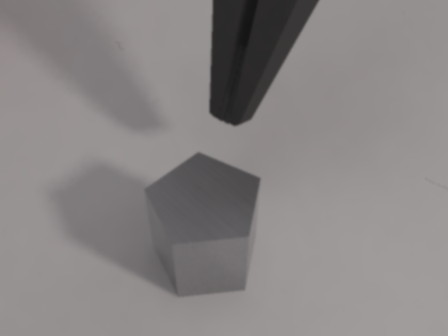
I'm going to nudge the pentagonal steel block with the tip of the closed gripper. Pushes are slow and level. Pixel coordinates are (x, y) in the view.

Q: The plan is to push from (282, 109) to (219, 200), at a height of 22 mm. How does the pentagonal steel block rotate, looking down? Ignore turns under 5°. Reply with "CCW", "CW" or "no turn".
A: no turn

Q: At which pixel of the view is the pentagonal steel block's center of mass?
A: (205, 228)

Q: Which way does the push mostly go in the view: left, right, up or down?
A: down
